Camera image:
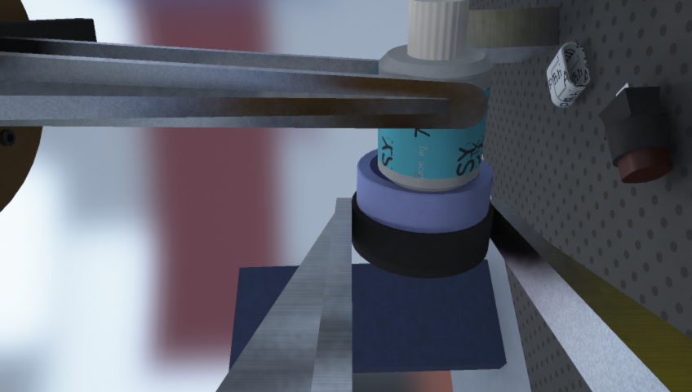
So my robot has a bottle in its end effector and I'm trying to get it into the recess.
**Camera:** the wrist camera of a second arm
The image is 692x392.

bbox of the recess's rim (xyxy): [370, 147, 479, 188]

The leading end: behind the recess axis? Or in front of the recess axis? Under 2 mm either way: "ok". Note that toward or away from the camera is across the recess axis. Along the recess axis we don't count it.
in front

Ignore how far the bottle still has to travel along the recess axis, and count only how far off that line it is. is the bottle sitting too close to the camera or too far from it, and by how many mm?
too close to the camera, 6 mm
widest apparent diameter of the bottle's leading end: 86 px
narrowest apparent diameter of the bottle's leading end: 38 px
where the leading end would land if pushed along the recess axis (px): [427, 174]

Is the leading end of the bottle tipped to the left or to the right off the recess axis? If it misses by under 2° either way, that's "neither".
neither

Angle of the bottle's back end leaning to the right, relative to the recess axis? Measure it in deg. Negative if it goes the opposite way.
-1

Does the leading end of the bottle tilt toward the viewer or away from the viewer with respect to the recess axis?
away

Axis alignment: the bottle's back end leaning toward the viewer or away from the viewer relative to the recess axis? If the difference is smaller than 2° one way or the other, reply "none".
toward
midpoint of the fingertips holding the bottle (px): [466, 92]
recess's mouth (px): [424, 165]
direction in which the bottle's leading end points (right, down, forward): [0.02, 0.87, 0.50]
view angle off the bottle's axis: 63°
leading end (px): [427, 170]
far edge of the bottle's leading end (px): [428, 153]
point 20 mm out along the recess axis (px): [430, 94]
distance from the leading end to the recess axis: 6 mm
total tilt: 4°
